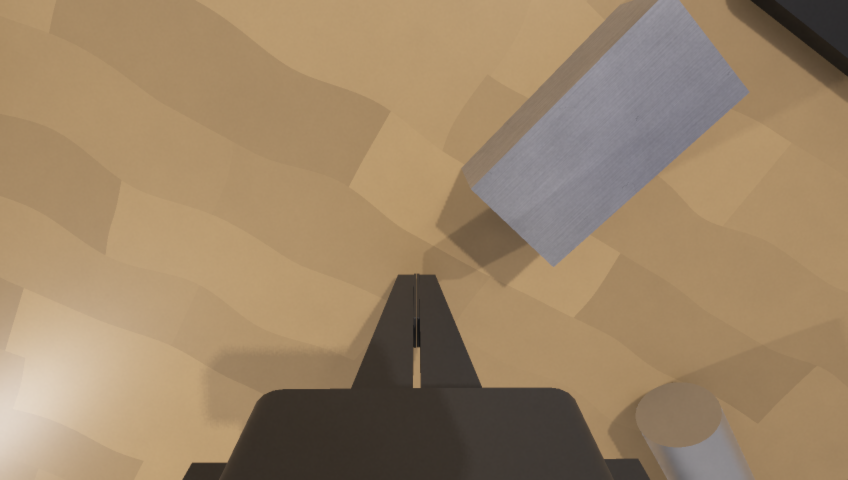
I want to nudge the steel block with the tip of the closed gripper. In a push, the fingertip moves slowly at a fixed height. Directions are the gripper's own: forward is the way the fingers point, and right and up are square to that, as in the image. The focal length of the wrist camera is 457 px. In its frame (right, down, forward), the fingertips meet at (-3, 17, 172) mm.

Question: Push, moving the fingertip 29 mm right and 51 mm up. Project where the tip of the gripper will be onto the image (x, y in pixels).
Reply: (502, 150)

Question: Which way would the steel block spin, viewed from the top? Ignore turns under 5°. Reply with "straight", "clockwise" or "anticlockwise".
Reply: clockwise
